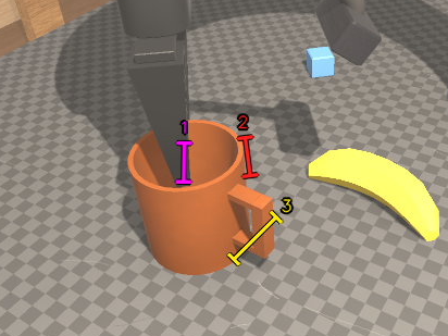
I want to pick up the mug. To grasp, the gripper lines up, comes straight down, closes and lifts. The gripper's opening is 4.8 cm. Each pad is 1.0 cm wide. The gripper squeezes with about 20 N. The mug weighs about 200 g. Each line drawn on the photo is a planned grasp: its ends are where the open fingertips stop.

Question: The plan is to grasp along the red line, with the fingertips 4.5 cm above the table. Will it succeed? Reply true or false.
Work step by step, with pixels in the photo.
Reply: Open fingertips: (245, 137) and (250, 175)
Way in: a finger hits the mug at (240, 141).
Answer: false
